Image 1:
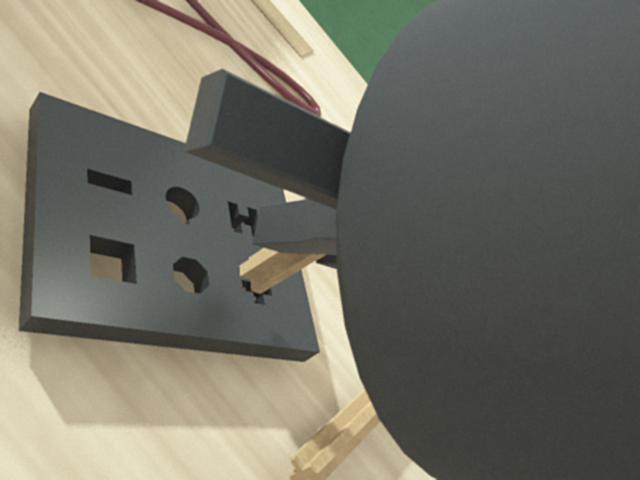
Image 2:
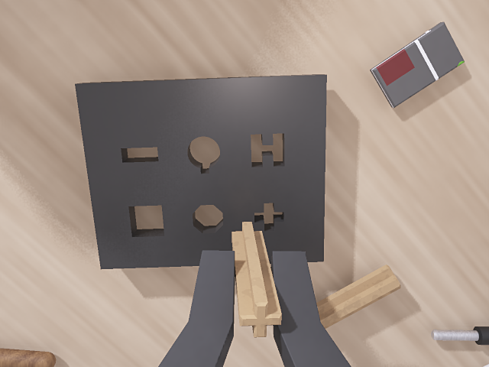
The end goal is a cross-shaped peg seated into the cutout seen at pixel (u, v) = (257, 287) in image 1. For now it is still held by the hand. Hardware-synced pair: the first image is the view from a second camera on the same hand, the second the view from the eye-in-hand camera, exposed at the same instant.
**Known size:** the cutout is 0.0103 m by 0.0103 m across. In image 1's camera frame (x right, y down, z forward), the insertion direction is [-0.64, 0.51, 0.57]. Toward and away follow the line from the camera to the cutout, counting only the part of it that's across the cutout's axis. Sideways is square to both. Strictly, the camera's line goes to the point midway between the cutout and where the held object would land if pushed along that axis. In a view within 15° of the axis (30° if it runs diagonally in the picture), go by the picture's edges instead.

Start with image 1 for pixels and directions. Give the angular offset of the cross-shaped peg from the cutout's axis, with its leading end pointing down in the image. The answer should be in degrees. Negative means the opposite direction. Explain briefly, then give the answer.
Leading end at [253, 276]
10 mm back along its center line: [278, 260]
If it were straight, that would be at [275, 257]
The difference has a component of 4.0 px down in the image
At about 3.92 px/mm, that's 4.0 / 3.92 = 1.0 mm
Its back end leans asin(1.0 / 10) = 6° that way, so its leading end points up in the image
Answer: -6
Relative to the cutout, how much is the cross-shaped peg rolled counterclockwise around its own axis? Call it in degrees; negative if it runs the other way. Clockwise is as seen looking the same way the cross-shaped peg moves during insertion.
-3
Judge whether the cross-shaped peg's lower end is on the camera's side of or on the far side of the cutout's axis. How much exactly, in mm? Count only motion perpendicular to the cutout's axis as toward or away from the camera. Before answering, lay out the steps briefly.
Image 1: leading end at [253, 276], cutout at [257, 287]
Image 2: leading end at [246, 234], cutout at [269, 217]
Let g be the gap along the axis, d the offset away from image 1's camera, and s the offset downward in image 1
s ≈ -3.1 mm
In image 1 it looks 1.1 mm out along the axis: 0.74 g + 0.67 d + 0.01 s = 1.1
In image 2 it looks -8.3 mm across the axis (right is positive): 0.85 d + 0.53 s = -8.3
Solving: g = 8.6 mm, d = -7.8 mm
Answer: 7.8 mm to the camera's side
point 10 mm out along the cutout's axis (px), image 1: [278, 270]
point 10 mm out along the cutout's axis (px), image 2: [271, 228]
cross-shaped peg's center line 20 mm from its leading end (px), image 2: [251, 266]
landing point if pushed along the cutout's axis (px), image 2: [246, 224]
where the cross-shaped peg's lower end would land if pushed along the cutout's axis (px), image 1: [234, 291]
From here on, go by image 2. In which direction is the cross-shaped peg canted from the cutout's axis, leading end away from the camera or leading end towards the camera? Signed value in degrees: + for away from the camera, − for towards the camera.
-5
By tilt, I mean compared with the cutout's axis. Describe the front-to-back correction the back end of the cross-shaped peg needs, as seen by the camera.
Leaning toward the camera
